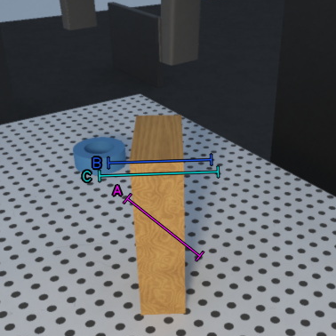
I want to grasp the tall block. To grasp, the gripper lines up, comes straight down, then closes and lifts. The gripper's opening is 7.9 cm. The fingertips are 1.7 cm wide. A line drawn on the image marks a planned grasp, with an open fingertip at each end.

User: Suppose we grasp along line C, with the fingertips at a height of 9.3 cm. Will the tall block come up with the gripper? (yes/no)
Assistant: yes
